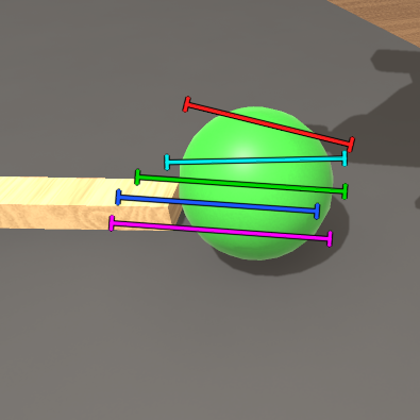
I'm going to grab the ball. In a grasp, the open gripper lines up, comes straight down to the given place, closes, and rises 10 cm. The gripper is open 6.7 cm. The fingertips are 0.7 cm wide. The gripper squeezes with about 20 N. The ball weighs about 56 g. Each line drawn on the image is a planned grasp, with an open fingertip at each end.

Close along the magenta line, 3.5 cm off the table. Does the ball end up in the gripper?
No.
